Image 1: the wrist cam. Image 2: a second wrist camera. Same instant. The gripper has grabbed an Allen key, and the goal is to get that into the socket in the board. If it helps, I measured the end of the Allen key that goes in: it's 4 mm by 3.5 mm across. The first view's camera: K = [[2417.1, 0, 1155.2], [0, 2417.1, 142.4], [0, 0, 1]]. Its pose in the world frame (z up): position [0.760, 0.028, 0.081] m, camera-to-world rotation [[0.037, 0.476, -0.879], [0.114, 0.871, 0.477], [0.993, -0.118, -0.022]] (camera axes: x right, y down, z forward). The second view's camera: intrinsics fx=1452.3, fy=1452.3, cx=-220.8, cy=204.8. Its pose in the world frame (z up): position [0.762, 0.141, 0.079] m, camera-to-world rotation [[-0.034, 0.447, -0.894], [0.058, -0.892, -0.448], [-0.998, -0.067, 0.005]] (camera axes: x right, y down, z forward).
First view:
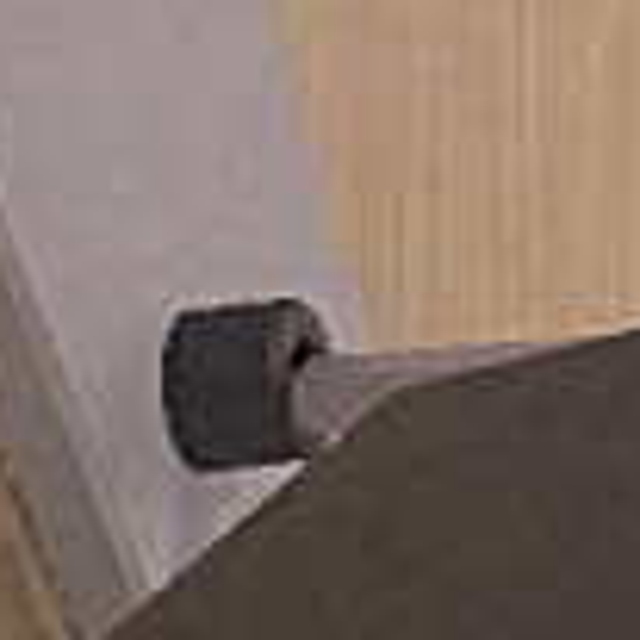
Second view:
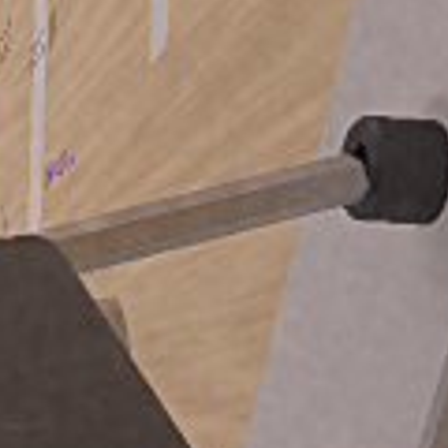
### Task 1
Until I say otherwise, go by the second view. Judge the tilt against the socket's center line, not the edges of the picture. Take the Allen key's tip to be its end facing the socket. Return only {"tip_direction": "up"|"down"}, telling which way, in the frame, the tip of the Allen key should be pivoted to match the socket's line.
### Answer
{"tip_direction": "down"}
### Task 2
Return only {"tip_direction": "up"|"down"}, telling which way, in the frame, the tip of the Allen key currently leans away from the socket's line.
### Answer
{"tip_direction": "up"}
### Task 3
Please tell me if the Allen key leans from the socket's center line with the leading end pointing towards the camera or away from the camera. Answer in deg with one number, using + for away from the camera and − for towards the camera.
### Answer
14
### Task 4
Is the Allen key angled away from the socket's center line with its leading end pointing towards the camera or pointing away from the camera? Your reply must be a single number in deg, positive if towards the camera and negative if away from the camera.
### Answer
-14
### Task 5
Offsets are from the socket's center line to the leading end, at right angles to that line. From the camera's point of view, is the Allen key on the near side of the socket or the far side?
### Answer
The near side.
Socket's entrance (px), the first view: (308, 378)
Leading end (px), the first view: (312, 396)
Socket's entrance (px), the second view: (356, 167)
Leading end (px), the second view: (355, 176)
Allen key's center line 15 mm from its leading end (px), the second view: (187, 219)
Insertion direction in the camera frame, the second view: [1.00, 0.07, 0.00]
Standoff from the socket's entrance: 1 mm
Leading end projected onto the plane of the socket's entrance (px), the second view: (363, 177)
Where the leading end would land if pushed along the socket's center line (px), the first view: (298, 398)
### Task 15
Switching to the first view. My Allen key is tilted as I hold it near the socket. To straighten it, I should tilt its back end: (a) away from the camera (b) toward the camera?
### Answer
a
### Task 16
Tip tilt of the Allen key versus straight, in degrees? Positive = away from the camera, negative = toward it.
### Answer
+21°
